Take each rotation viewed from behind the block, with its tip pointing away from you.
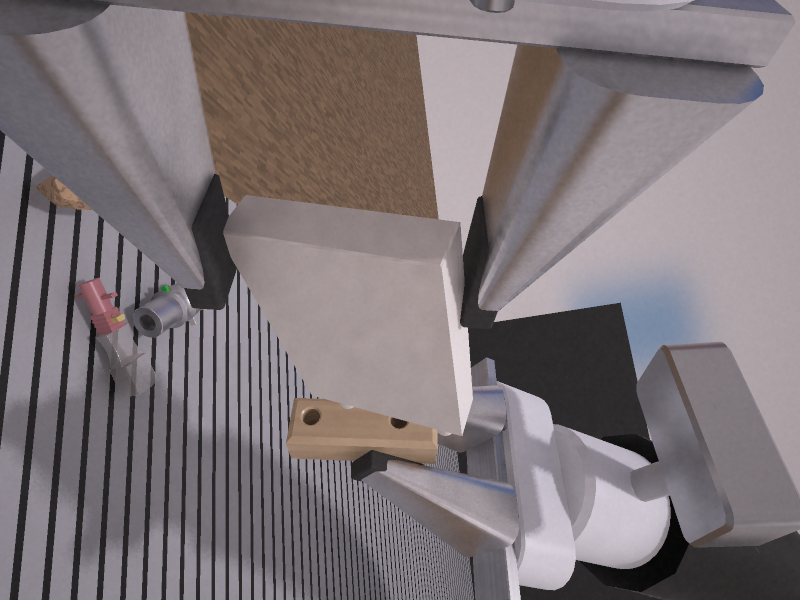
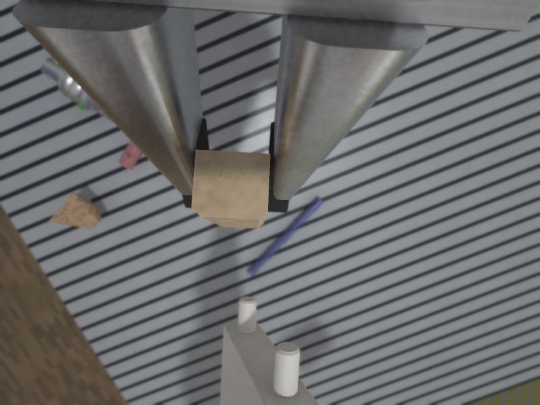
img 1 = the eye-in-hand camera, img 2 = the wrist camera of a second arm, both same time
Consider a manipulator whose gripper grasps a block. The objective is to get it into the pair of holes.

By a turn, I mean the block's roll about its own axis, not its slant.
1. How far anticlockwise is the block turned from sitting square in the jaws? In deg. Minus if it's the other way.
-18
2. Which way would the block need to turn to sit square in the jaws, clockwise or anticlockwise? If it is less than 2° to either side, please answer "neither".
anticlockwise
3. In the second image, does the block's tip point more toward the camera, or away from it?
toward
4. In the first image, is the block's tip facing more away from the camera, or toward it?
away
